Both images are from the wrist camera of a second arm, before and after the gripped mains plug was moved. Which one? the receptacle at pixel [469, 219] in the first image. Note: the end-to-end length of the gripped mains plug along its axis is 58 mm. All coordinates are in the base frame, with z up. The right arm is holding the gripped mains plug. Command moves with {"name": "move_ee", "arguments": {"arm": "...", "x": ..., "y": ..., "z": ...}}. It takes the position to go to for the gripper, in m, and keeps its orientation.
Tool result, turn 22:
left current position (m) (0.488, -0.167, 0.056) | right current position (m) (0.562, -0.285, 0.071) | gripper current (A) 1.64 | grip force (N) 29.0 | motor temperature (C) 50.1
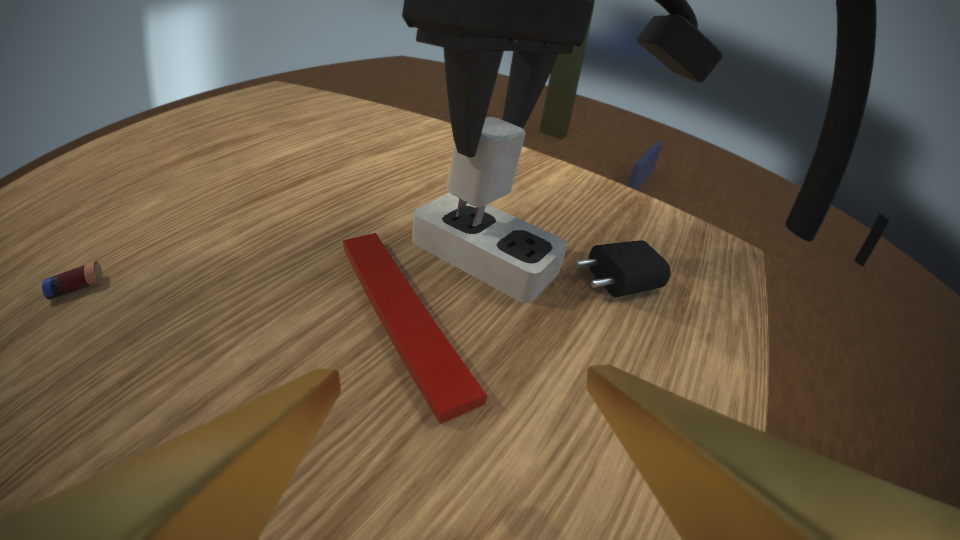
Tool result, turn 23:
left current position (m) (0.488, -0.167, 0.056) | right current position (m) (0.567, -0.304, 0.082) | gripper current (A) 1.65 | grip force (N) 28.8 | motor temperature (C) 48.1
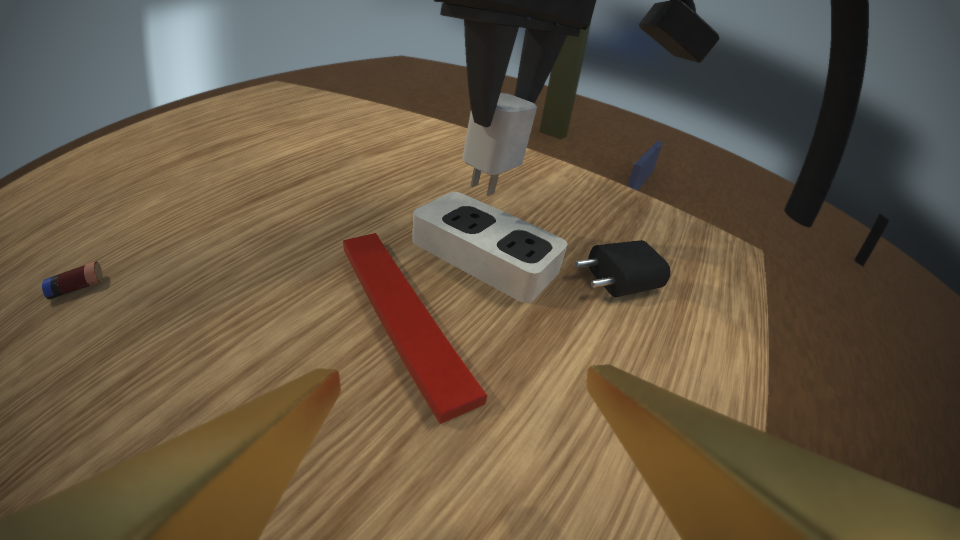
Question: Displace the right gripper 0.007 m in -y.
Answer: {"name": "move_ee", "arguments": {"arm": "right", "x": 0.567, "y": -0.311, "z": 0.082}}
